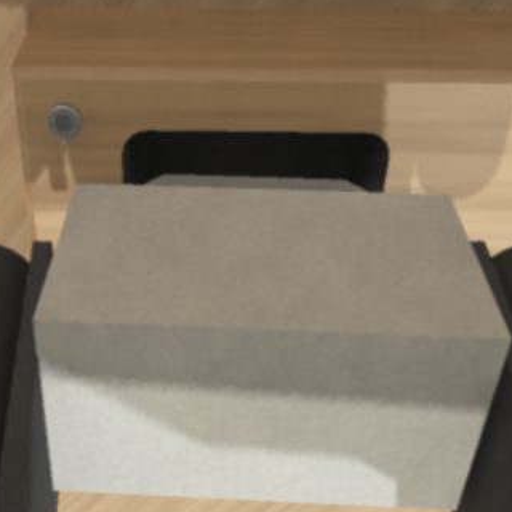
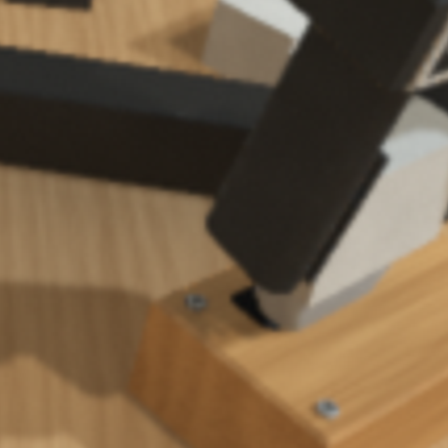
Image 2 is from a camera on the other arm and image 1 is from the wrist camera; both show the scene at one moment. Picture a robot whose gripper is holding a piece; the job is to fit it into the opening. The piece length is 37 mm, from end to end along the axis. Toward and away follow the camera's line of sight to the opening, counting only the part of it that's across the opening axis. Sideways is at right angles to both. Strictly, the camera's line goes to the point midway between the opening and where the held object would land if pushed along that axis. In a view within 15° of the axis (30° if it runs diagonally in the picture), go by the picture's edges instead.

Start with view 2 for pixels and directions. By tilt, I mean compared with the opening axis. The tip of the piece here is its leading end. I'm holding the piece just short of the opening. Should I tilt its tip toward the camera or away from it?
Toward the camera.
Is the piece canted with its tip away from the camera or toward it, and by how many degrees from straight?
Tip away from the camera, 2°
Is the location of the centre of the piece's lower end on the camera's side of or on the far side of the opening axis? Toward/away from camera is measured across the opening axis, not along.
camera's side
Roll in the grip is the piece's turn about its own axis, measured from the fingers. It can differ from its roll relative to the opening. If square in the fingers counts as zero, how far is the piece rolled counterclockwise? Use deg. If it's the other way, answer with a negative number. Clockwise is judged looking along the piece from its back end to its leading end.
0
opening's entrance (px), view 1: [253, 180]
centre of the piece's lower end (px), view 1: [251, 211]
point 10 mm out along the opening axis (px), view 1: [258, 222]
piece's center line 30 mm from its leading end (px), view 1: [257, 371]
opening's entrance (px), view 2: [301, 289]
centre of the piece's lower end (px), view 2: [317, 298]
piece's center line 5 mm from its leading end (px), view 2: [323, 277]
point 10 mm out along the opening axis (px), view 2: [316, 246]
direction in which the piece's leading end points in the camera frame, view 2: [-0.07, 0.76, 0.64]
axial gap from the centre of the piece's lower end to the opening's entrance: 0.0006 m
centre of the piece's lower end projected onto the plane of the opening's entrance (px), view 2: [316, 301]
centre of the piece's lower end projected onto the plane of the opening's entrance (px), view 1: [251, 209]
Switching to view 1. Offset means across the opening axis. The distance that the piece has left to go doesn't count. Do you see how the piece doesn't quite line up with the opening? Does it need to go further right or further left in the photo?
It needs to go further right.
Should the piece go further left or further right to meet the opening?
right
